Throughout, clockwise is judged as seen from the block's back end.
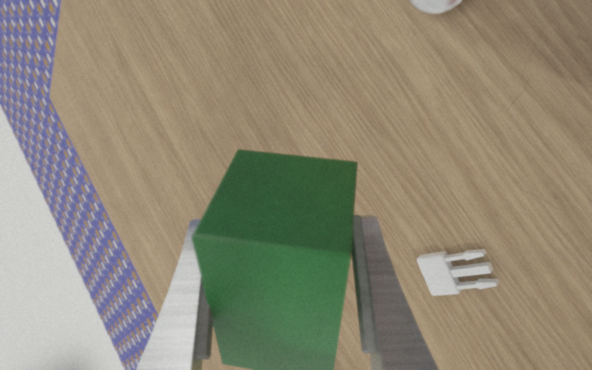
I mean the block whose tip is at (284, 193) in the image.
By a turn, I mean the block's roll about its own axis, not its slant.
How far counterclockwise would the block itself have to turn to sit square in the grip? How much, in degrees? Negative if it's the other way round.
-12
